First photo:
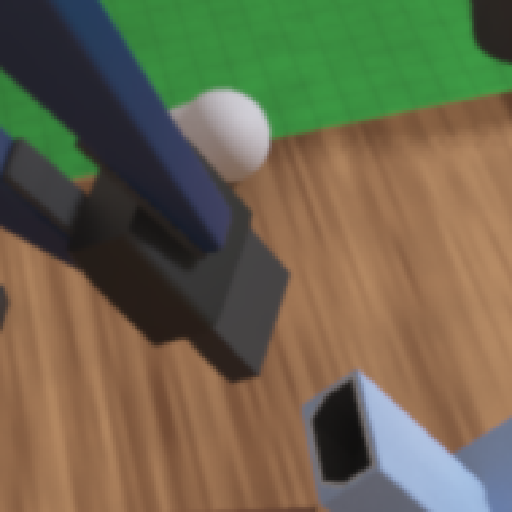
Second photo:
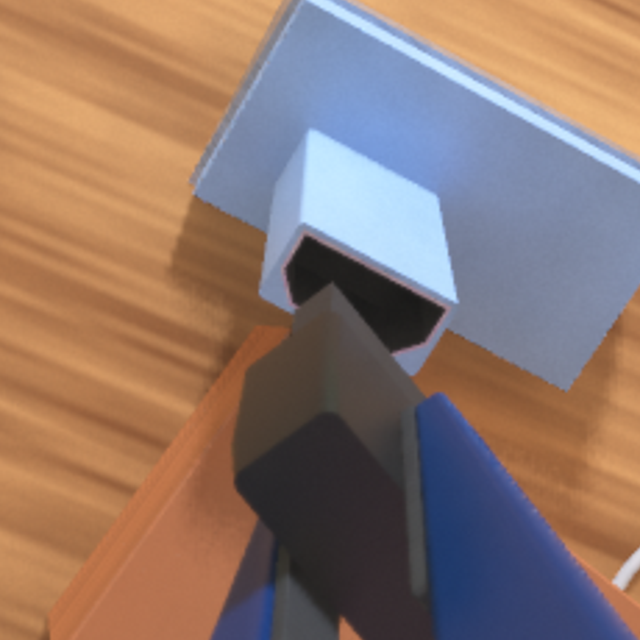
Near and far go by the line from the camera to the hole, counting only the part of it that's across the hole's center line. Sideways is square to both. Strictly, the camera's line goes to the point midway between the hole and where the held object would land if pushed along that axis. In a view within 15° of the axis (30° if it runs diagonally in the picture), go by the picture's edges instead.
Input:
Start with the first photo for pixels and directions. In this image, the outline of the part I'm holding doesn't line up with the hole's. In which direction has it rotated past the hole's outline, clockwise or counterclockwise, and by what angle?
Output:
Clockwise, 22.5°.
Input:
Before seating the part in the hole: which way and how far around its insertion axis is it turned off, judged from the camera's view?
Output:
clockwise 22.5°
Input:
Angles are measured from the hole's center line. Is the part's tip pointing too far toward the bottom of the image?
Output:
Yes
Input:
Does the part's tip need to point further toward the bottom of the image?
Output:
No
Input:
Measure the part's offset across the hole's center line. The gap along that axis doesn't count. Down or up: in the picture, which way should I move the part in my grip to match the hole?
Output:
down
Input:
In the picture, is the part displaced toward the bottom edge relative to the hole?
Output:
No
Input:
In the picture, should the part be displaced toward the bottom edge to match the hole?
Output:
Yes
